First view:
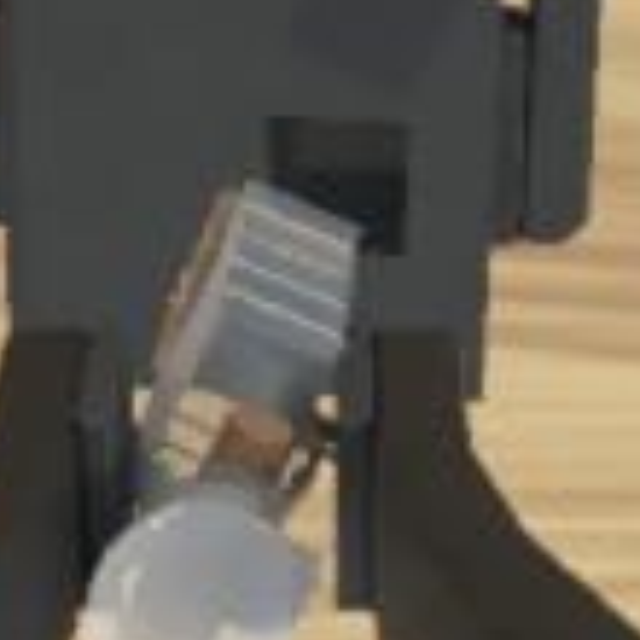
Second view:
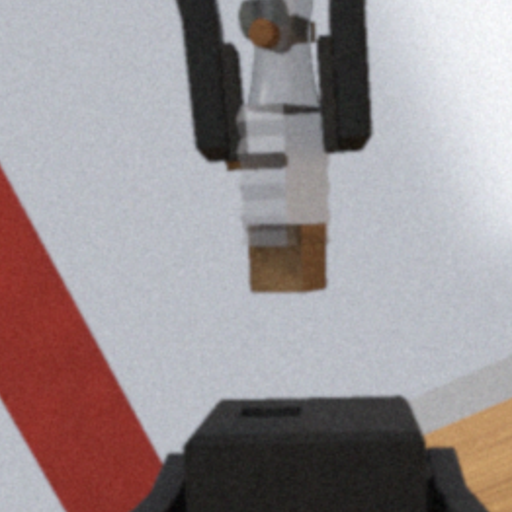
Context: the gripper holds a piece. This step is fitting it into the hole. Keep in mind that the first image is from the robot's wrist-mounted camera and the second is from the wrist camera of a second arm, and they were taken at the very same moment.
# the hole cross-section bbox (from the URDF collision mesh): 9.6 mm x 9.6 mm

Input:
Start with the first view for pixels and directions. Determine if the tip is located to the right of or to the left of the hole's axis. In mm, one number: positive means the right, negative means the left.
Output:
-3.8

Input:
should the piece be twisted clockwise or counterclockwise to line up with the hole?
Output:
counterclockwise

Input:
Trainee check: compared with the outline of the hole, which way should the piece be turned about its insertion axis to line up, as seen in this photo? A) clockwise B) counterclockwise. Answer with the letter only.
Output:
B

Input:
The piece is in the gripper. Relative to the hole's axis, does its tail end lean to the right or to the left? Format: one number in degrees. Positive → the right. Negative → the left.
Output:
-1

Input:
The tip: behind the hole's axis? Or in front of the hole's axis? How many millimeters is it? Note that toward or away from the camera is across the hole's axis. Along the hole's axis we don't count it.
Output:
1.1 mm in front

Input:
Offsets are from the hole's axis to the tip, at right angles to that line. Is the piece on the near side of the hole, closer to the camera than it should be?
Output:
Yes

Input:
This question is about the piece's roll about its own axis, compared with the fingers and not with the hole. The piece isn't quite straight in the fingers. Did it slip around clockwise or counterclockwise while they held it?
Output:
It slipped around clockwise, 24 degrees.
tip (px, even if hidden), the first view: [261, 272]
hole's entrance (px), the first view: [334, 186]
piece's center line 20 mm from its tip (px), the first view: [233, 411]
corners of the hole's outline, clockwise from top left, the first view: [264, 115], [409, 121], [404, 255], [262, 249]
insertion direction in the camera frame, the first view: [0.06, -0.46, 0.89]
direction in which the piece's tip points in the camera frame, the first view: [0.07, -0.44, 0.90]
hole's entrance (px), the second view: [270, 412]
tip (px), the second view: [289, 291]
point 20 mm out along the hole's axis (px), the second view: [264, 280]
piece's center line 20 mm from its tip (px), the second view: [285, 148]
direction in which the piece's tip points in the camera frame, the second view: [0.02, 0.96, 0.27]
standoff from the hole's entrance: 18.4 mm
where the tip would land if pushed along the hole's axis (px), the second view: [293, 413]
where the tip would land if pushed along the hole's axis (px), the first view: [280, 161]
